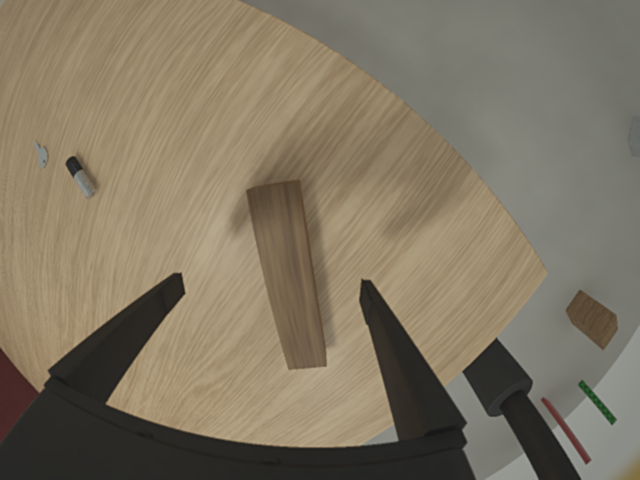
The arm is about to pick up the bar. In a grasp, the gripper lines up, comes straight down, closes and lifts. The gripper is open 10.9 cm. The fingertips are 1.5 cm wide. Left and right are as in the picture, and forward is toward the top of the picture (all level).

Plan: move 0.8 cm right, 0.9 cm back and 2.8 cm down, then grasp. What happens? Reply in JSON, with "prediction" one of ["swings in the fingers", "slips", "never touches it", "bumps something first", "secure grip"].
{"prediction": "never touches it"}

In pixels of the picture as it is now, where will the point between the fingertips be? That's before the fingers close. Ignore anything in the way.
[285, 280]
